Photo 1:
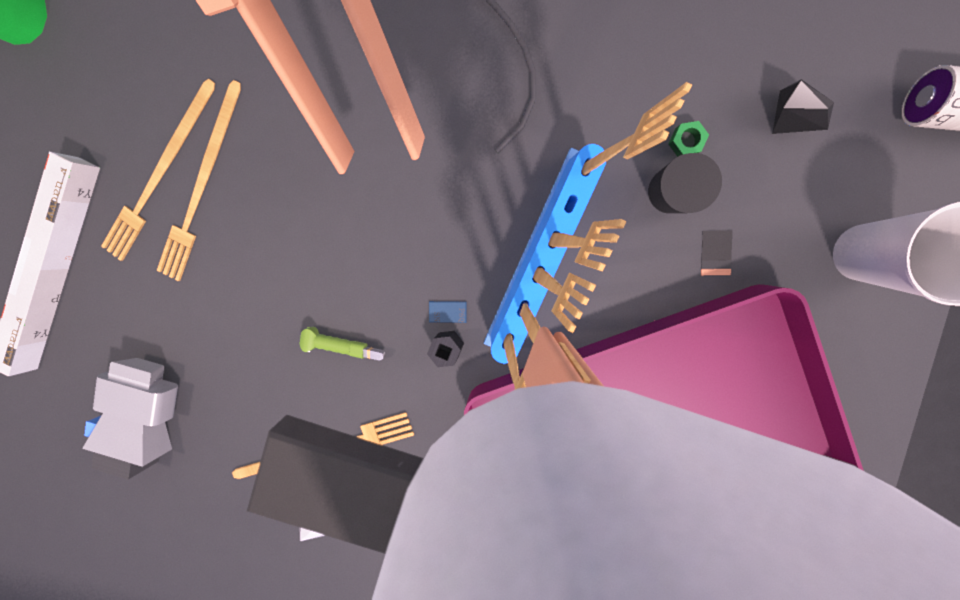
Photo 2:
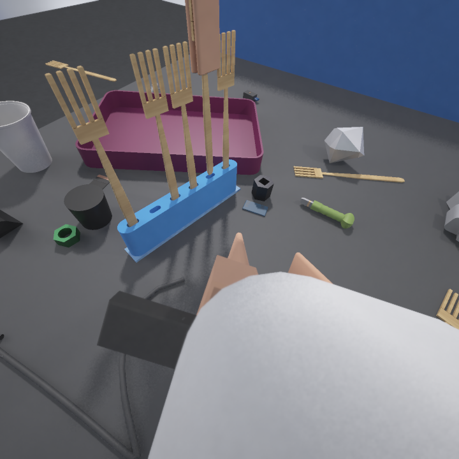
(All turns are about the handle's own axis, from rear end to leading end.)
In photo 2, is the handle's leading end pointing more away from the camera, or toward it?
away

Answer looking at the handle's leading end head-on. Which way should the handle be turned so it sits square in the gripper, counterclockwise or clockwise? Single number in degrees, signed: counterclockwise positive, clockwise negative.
0.0
